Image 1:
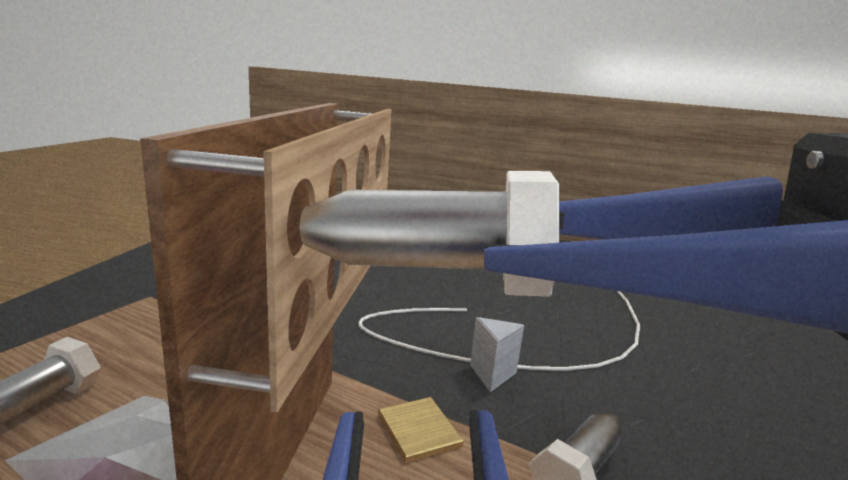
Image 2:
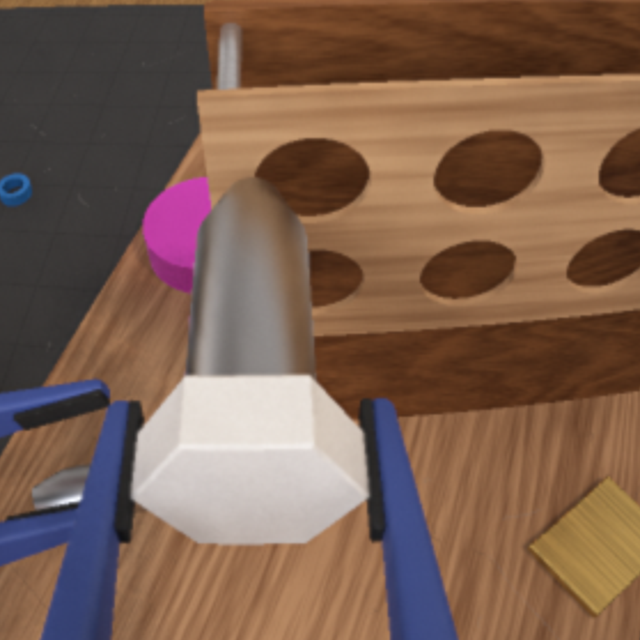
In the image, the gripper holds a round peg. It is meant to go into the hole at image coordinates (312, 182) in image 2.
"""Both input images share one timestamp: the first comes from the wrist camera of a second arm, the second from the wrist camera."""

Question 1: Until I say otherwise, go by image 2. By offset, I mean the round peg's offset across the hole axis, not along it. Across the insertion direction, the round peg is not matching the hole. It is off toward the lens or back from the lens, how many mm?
Toward the lens, 1.9 mm.

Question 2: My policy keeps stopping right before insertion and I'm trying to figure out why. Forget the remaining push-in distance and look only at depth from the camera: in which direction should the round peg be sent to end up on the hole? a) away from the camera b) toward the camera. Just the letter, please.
a

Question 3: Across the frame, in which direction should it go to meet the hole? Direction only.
right

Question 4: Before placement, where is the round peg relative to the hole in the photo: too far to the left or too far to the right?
It's too far to the left.

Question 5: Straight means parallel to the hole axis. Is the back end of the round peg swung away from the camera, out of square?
No

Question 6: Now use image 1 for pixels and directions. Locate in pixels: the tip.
[307, 226]

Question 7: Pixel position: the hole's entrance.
[302, 218]

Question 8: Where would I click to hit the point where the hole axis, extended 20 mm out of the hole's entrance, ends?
[365, 225]

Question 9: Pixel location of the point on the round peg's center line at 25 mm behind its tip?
[393, 228]

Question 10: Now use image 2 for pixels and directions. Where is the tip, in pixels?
[252, 199]

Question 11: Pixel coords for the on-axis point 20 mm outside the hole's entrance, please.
[318, 254]

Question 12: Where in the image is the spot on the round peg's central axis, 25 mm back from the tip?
[251, 288]

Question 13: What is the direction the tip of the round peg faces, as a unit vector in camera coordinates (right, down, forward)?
[0.00, -0.58, 0.81]

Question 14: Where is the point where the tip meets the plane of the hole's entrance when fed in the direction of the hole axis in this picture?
[252, 178]

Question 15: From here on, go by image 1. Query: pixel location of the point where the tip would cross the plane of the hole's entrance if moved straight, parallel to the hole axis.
[286, 223]

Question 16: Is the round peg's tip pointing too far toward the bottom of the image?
Yes

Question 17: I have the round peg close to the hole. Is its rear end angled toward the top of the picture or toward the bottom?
Top
